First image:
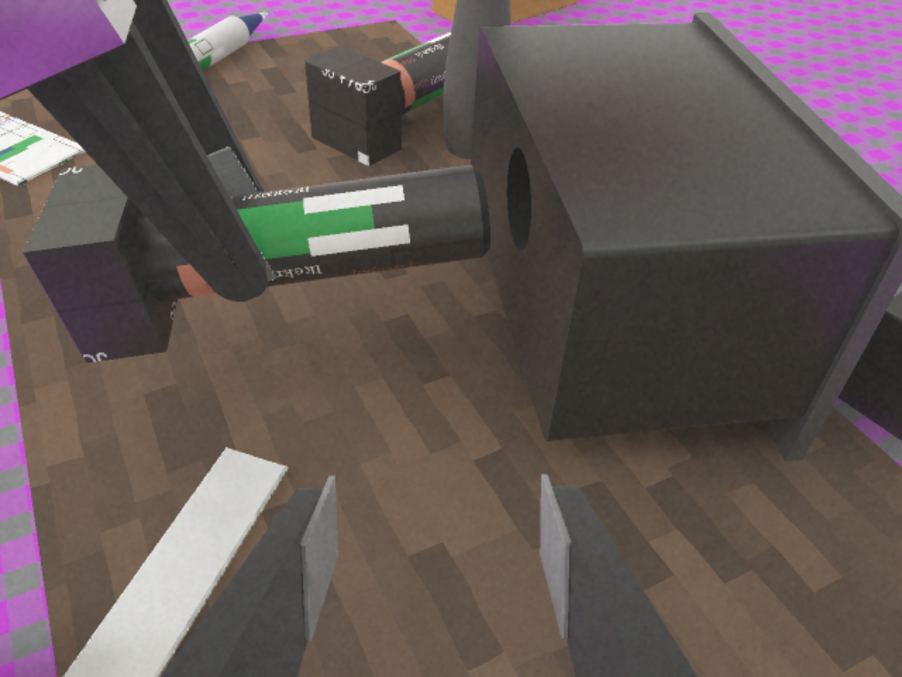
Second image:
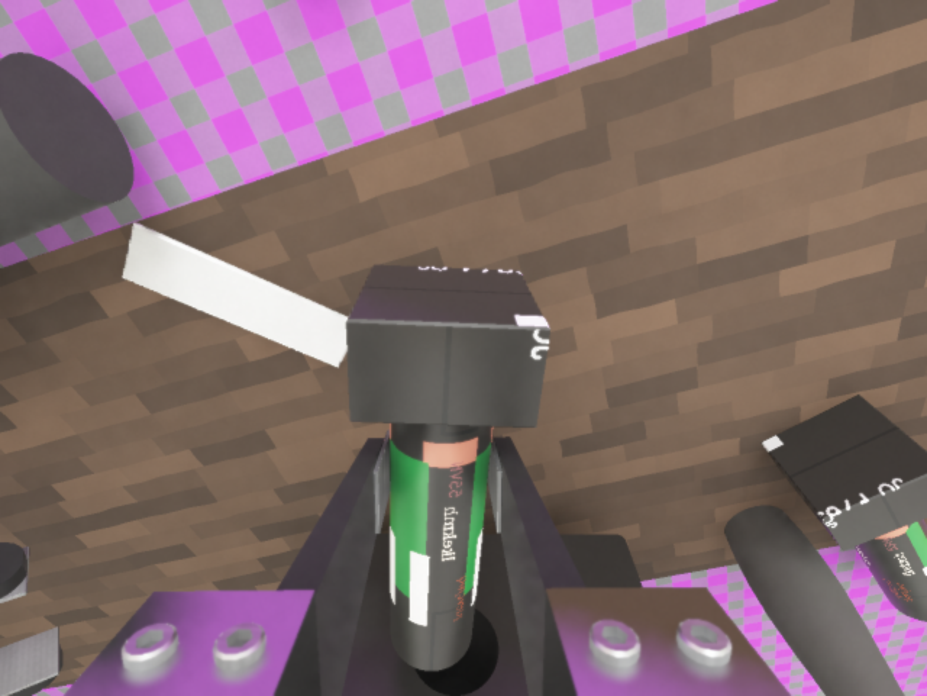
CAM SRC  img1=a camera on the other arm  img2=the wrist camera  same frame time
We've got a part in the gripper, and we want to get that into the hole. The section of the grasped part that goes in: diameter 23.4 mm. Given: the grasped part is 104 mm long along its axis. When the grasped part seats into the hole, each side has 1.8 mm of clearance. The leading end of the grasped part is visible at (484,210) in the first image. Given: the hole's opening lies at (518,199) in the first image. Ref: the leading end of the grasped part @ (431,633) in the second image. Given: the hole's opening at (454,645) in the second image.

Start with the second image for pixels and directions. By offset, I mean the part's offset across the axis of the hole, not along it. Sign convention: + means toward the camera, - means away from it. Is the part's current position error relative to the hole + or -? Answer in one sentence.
The error is +.
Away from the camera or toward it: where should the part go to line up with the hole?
Away from it
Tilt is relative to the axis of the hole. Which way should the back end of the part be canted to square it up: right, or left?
It should be canted left.
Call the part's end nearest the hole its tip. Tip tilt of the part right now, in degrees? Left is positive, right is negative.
+2°
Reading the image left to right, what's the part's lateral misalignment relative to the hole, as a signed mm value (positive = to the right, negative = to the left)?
-7.0 mm
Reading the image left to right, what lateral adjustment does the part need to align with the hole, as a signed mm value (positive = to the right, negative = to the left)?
+7.0 mm
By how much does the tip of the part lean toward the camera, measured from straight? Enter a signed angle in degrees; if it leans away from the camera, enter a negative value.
7°
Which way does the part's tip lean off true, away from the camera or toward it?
Toward
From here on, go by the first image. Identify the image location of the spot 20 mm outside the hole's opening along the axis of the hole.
(443,203)
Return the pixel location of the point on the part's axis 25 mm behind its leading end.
(386,223)
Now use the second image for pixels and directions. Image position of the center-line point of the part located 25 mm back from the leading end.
(434,572)
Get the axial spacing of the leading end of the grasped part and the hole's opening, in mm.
10.6
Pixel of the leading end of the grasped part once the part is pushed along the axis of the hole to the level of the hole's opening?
(431,652)
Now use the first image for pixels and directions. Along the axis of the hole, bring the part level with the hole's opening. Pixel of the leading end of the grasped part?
(525,208)
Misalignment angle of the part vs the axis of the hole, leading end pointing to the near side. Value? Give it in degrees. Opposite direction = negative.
+5
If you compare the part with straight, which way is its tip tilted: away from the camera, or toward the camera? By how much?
Toward the camera, 5 degrees
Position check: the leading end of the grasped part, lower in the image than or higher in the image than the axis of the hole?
lower
